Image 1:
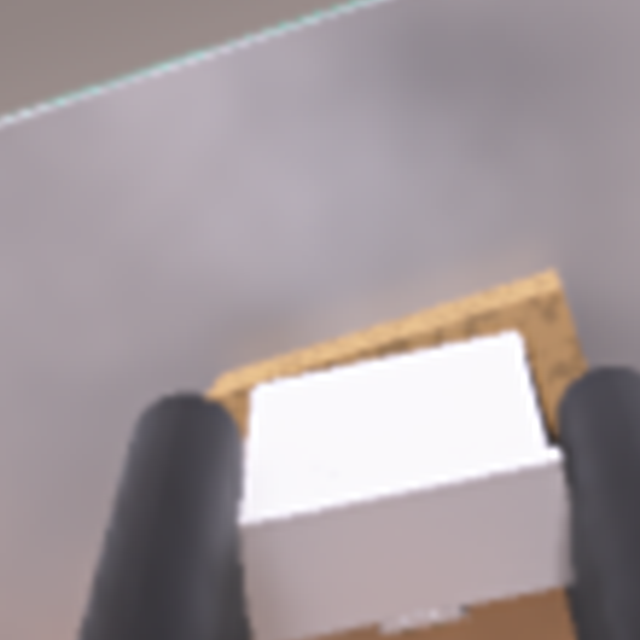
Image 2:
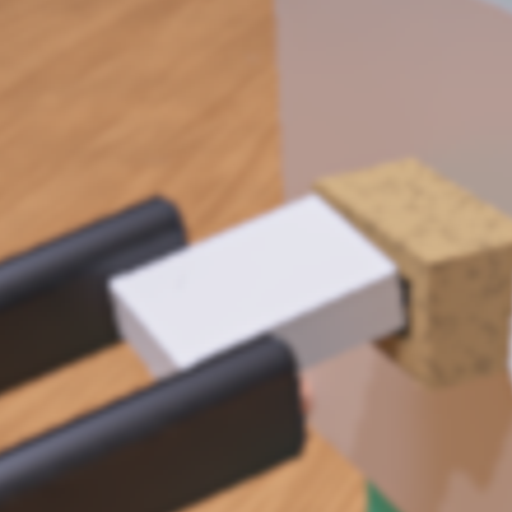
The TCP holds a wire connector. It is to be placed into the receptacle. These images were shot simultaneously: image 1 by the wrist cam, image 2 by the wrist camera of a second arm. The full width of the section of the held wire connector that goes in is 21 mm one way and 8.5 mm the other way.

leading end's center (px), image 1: (397, 408)
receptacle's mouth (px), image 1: (414, 448)
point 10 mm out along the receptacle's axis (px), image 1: (411, 470)
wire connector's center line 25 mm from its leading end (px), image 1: (404, 528)
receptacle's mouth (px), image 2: (368, 282)
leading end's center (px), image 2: (360, 258)
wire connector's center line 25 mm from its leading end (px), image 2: (183, 336)
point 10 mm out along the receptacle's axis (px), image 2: (298, 300)
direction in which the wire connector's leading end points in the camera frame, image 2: [0.90, -0.39, 0.22]
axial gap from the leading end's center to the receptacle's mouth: 1.0 mm
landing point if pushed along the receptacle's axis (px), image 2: (367, 256)
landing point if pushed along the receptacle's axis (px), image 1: (397, 406)
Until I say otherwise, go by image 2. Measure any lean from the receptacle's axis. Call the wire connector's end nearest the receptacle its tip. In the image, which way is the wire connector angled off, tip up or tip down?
Tip up
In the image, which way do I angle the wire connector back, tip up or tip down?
Tip down
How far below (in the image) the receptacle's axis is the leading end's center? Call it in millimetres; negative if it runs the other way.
-3.3
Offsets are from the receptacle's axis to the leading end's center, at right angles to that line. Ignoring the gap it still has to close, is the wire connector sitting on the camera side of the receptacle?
Yes
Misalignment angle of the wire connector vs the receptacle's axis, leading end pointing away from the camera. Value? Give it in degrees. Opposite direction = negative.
-6
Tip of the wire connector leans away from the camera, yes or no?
No
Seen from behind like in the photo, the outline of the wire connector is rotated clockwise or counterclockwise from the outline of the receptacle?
clockwise
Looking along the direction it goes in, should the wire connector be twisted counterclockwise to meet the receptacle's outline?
Yes.
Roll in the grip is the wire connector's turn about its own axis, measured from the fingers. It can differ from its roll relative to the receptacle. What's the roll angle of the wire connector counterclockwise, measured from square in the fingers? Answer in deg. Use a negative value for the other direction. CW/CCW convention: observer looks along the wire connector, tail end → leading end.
8
